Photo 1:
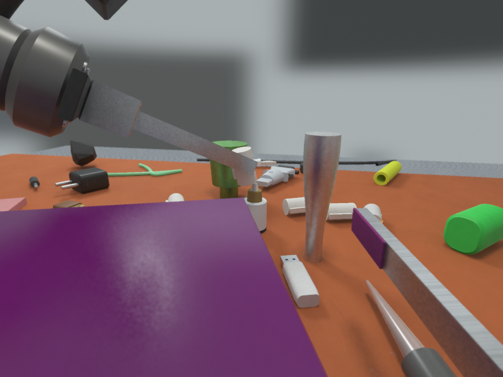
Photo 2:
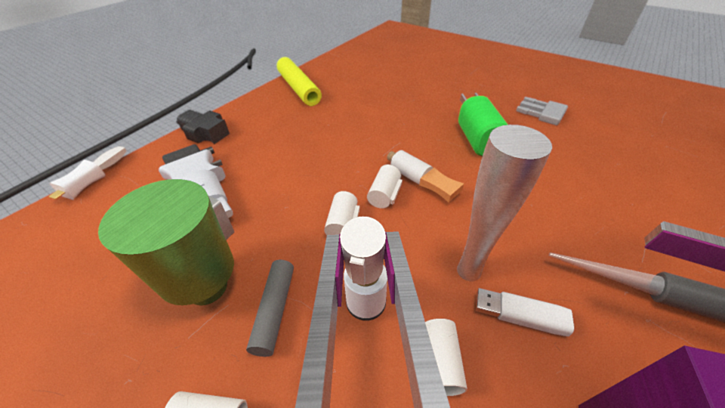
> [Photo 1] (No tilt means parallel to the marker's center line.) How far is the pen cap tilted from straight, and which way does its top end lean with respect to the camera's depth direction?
4 degrees, top end toward the camera

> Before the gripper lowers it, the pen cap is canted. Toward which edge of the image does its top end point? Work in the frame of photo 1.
Left

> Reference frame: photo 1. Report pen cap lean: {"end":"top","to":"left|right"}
{"end":"top","to":"left"}

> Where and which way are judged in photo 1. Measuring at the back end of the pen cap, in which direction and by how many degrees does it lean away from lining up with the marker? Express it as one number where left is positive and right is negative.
+11°

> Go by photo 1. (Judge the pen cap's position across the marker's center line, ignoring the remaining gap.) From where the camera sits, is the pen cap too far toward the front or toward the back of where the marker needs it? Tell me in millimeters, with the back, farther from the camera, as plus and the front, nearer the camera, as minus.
-2.4 mm

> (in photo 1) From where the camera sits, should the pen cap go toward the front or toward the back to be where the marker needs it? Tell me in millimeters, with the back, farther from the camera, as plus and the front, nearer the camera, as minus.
+2.4 mm

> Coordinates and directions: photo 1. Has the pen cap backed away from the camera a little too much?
No

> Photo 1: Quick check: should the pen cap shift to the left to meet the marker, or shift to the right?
It should shift to the right.

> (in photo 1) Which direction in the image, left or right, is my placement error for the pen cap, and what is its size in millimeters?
Left, 6.3 mm

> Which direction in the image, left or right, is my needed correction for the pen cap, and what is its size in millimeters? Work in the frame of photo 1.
Right, 6.3 mm
